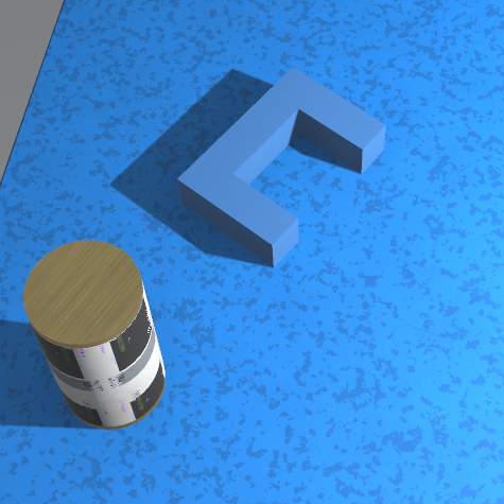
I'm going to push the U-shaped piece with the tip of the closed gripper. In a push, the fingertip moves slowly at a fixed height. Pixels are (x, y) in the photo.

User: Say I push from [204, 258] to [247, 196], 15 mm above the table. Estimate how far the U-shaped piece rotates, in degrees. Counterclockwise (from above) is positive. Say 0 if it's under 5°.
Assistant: 0

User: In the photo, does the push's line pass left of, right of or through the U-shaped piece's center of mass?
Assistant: Through it

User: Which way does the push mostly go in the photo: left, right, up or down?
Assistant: up
